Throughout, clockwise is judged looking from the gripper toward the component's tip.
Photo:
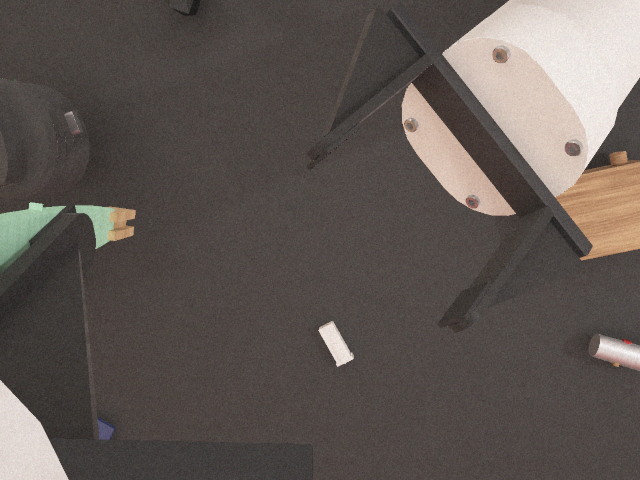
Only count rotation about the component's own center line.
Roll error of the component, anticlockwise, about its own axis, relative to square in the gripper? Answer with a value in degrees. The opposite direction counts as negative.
-7
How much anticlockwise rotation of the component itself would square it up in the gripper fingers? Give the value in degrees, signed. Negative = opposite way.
7
